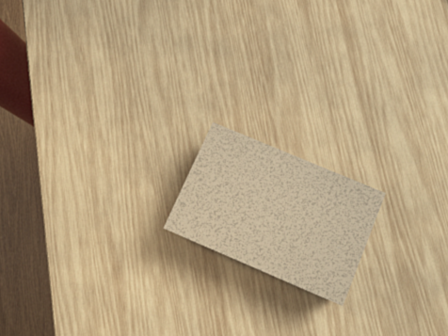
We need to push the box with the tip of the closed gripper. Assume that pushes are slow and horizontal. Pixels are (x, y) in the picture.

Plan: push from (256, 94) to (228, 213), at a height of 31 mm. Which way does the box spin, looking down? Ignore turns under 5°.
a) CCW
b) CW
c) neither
a
